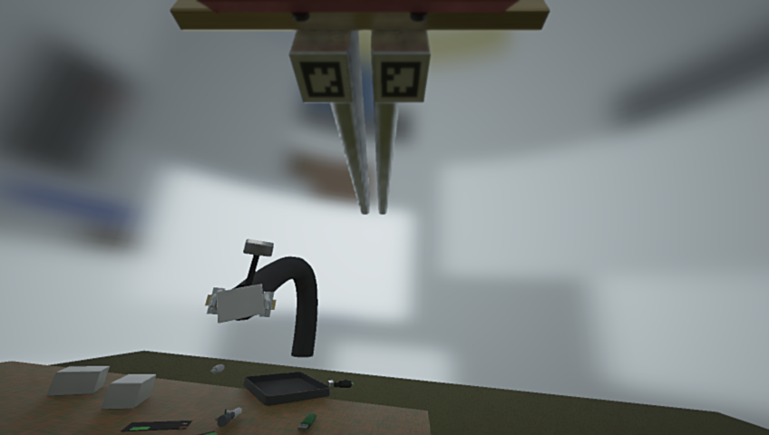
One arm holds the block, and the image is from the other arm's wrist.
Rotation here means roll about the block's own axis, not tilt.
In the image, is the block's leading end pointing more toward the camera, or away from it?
Toward

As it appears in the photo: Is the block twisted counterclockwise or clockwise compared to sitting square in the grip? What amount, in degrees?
Counterclockwise, 16°
